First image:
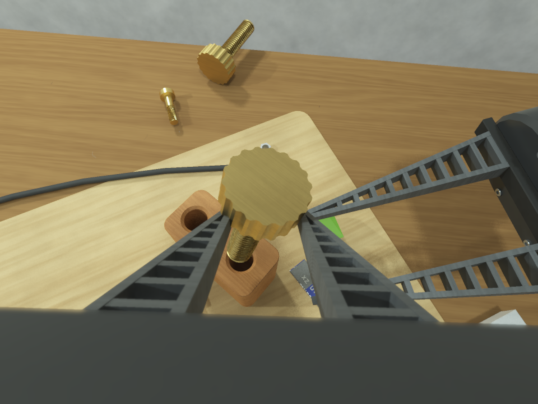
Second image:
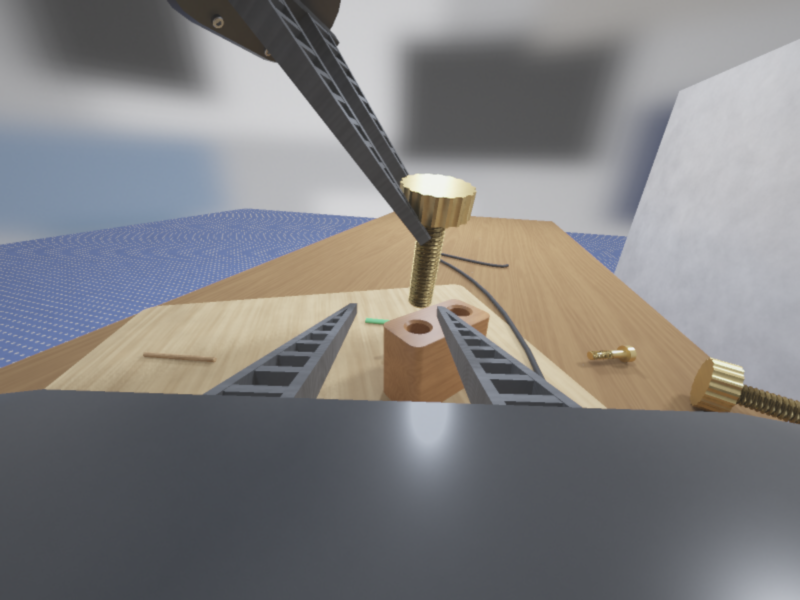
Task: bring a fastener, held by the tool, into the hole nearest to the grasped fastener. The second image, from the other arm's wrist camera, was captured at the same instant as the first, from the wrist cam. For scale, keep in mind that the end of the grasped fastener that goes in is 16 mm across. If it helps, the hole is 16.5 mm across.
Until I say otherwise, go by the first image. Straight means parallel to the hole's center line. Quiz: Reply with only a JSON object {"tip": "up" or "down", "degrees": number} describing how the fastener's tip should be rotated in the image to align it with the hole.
{"tip": "up", "degrees": 6}
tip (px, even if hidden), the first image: [239, 250]
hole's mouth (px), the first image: [241, 258]
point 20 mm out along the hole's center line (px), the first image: [239, 250]
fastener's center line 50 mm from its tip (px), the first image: [256, 212]
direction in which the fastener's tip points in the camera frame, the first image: [-0.24, 0.49, 0.84]
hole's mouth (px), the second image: [418, 326]
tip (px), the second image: [419, 301]
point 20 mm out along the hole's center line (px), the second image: [419, 300]
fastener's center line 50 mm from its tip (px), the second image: [431, 231]
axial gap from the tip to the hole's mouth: 19.2 mm
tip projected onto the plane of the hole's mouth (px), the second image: [418, 326]
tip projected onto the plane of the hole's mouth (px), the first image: [241, 258]
